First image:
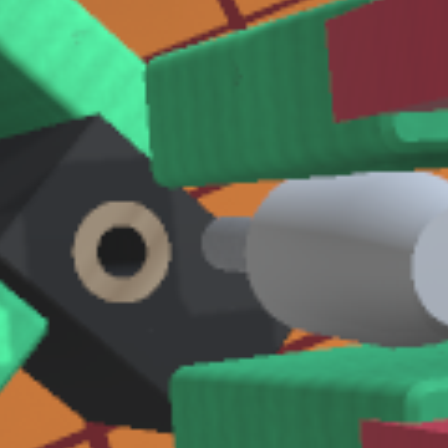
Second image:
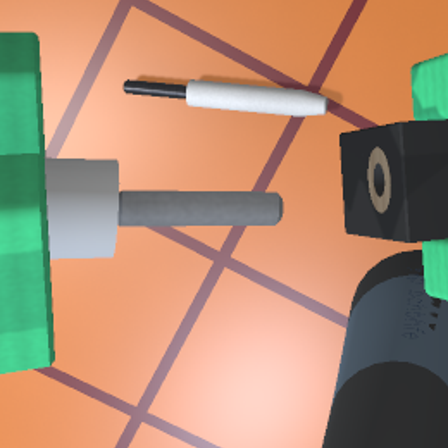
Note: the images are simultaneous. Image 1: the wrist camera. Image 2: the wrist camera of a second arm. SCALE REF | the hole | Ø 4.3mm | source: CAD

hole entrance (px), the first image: (122, 251)
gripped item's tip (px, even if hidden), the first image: (223, 242)
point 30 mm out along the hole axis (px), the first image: (291, 238)
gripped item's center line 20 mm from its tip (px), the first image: (333, 253)
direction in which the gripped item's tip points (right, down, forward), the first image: [-0.42, 0.01, 0.91]
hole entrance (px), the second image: (379, 179)
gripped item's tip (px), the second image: (280, 208)
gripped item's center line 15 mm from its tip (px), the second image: (144, 208)
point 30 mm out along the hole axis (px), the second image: (111, 201)
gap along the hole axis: 11.7 mm
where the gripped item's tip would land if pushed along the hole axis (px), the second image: (373, 199)
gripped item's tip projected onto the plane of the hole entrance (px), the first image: (163, 247)

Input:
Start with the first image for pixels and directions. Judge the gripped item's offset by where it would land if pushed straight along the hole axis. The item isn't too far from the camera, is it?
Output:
Yes, it is.

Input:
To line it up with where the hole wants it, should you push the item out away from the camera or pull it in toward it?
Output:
Pull in

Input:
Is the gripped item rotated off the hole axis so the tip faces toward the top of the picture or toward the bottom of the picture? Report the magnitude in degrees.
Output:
4 degrees up

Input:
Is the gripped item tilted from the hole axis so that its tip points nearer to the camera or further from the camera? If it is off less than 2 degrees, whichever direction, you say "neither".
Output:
further

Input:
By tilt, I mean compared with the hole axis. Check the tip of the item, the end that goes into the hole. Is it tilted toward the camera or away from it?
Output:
Away from it
